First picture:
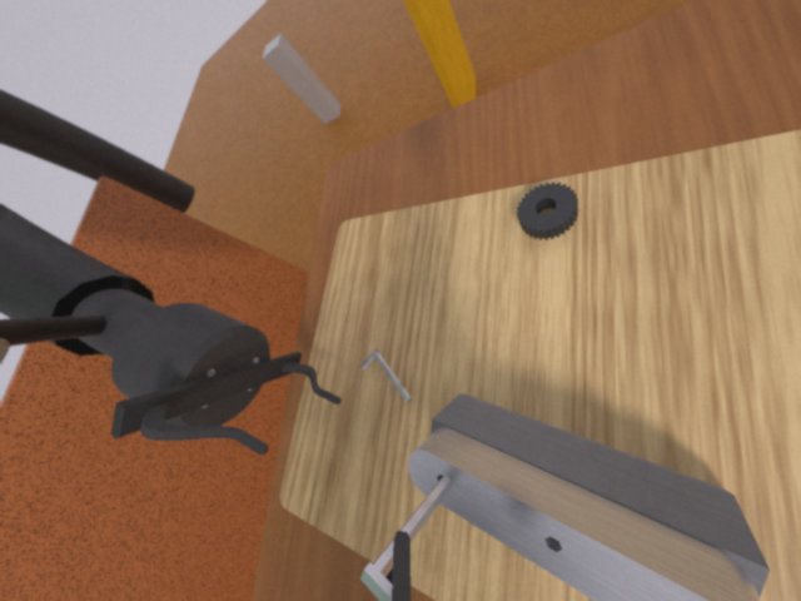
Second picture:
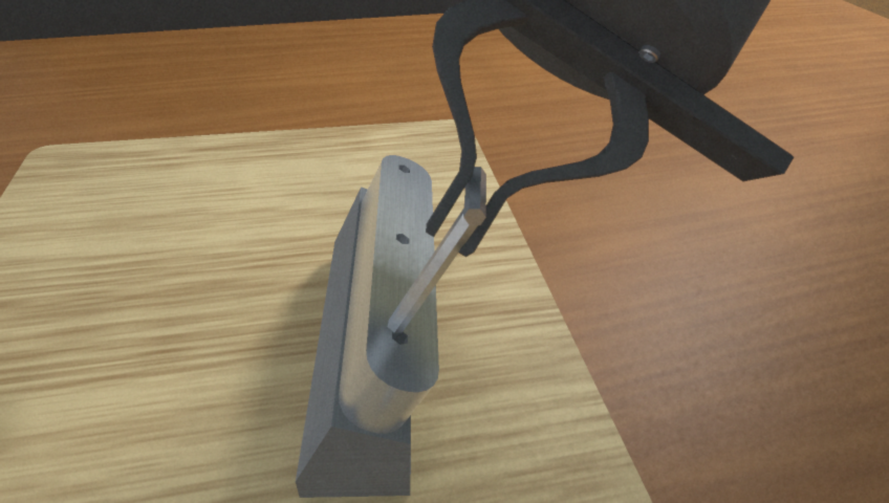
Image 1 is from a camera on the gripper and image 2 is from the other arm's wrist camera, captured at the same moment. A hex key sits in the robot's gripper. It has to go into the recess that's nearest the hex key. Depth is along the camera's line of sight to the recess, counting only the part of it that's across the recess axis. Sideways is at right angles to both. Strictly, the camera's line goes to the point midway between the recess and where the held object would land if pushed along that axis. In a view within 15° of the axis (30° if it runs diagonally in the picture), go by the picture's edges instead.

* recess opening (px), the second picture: (400, 337)
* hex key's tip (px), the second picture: (395, 326)
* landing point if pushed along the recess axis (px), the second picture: (394, 328)
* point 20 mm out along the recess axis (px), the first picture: (417, 512)
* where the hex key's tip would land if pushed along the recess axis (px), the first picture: (448, 479)
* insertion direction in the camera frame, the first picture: [0.59, -0.13, 0.80]
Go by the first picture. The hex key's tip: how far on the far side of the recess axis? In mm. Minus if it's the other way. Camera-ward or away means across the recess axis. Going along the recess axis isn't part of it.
-3
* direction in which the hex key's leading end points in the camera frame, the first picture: [0.60, -0.14, 0.78]
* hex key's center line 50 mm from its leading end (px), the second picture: (480, 202)
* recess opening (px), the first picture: (442, 480)
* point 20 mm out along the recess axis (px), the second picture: (430, 292)
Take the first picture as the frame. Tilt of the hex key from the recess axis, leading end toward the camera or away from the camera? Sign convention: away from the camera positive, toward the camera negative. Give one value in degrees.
-1
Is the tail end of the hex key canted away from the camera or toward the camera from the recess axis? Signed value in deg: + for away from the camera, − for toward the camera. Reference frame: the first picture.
1
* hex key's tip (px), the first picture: (447, 480)
